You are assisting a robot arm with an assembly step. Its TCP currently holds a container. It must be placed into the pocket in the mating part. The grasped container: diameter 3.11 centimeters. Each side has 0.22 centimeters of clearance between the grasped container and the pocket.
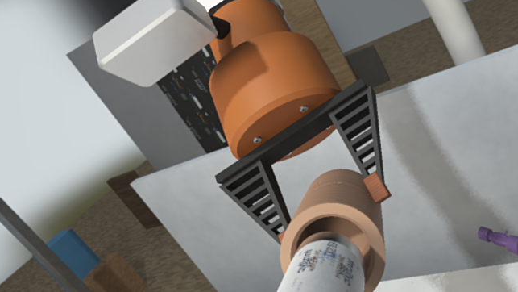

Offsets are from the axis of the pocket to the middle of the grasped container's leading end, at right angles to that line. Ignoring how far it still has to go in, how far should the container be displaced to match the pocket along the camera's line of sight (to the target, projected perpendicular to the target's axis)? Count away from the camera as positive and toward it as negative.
+2.1 mm
